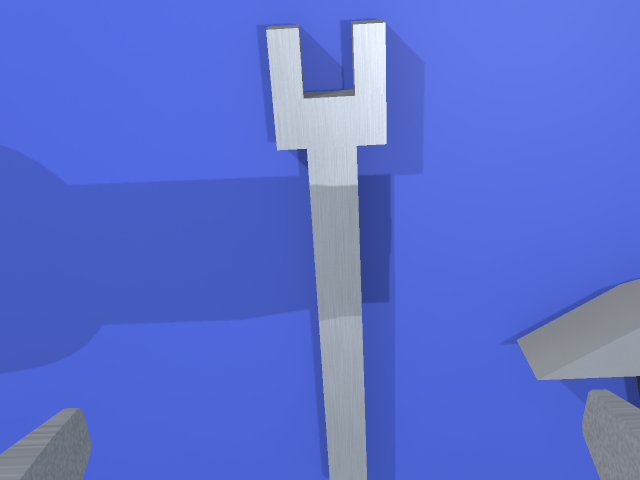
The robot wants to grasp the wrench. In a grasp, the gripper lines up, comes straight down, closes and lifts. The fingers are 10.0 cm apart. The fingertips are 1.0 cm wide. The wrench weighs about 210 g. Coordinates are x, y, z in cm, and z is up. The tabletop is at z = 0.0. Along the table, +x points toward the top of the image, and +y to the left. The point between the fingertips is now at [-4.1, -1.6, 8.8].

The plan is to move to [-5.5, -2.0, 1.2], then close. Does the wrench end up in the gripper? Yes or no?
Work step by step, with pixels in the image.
Open fingertips: [188, 293] and [492, 281]
Their height above the table: 1.2 cm
Way in: clear.
Between the pads: nothing. They close 0.3 cm short of it.
Answer: No

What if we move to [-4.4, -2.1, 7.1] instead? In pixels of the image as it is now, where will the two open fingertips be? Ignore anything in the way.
[137, 382] and [572, 366]

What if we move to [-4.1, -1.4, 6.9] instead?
[109, 366] and [543, 350]
